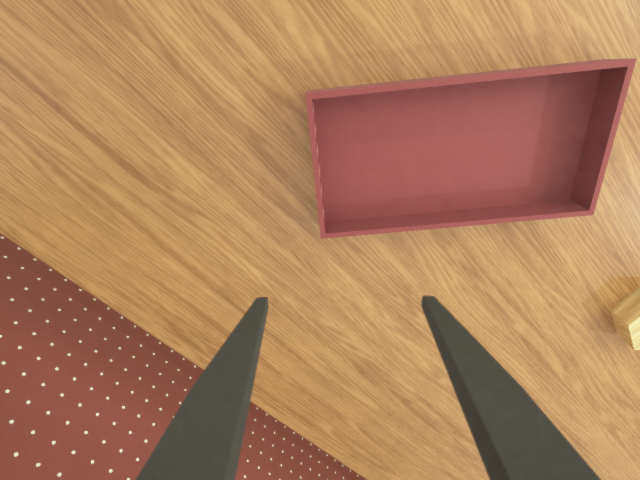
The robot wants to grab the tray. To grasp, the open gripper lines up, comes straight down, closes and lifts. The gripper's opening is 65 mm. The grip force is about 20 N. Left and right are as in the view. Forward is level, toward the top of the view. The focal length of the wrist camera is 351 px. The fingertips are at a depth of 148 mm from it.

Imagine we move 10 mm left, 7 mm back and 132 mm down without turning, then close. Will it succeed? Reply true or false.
true
